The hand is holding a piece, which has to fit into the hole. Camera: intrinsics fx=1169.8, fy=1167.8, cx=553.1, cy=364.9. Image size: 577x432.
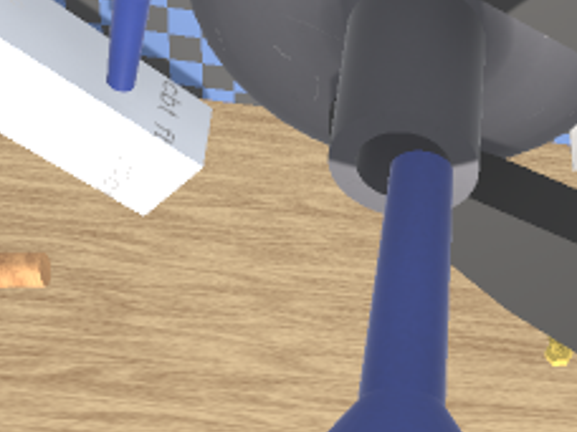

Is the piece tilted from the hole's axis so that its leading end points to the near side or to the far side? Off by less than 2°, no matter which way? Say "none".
near side
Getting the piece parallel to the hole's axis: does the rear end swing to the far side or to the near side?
near side
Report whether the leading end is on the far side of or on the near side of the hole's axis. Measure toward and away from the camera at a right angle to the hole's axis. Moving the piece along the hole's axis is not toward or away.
near side
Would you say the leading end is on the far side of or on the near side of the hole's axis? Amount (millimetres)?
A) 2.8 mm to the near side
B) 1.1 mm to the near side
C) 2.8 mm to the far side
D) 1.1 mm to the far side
B
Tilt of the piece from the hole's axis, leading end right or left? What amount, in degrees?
0°
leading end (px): (421, 171)
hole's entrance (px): (403, 166)
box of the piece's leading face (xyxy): [390, 150, 453, 190]
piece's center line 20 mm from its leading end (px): (409, 314)
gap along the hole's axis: 1.4 mm
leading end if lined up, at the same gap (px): (403, 175)
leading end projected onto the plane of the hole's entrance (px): (422, 162)
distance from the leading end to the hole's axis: 2.4 mm
